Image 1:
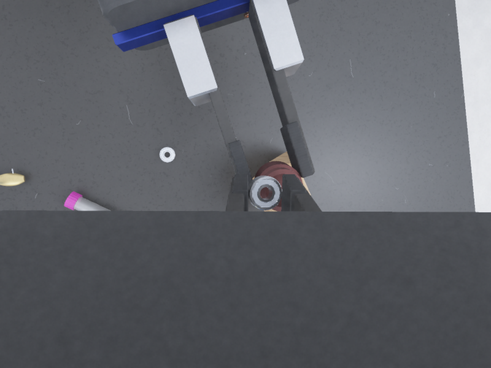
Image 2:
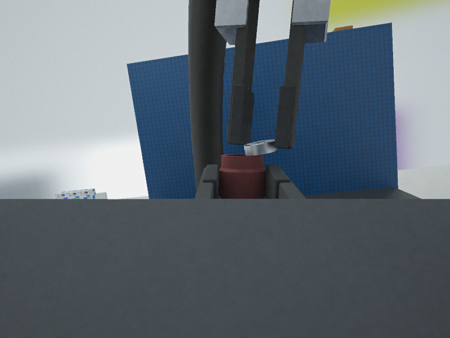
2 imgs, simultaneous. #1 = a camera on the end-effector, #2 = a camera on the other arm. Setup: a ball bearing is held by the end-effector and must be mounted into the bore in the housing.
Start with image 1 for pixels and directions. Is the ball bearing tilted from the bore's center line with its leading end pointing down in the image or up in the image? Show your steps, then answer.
Leading end at [263, 192]
10 mm back along its center line: [268, 194]
If it were straight, that would be at [265, 196]
The difference has a component of 2.1 px up in the image
At about 1.96 px/mm, that's 2.1 / 1.96 = 1.1 mm
Its tail end leans asin(1.1 / 10) = 6° that way, so its leading end points down in the image
Final answer: down

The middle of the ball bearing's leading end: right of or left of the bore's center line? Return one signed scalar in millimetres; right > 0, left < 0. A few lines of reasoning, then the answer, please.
Leading end at [263, 192], bore at [282, 190]
Gap along the axis ≈ 1.8 mm
Pushed straight in, it lands at [262, 191]
Its miss has a component of 19.7 px left
Scale that way ≈ 1.86 px/mm
Offset = 19.7 / 1.86 = 10.6 mm
Final answer: -10.6

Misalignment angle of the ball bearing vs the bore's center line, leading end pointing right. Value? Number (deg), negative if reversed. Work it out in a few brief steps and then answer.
Leading end at [263, 192]
10 mm back along its center line: [268, 194]
If it were straight, that would be at [265, 196]
The difference has a component of 3.1 px right
At about 2.01 px/mm, that's 3.1 / 2.01 = 1.5 mm
Its tail end leans asin(1.5 / 10) = 9° that way, so its leading end points left
Final answer: -9
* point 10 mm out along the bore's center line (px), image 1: [286, 195]
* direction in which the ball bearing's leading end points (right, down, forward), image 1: [-0.22, -0.09, 0.97]
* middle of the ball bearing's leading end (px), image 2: [261, 152]
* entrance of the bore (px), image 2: [242, 155]
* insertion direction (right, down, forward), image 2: [0.00, 0.99, 0.11]
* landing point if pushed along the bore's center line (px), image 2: [261, 155]

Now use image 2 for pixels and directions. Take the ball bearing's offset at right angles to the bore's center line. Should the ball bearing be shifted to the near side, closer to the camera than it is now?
No

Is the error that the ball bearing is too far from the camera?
No
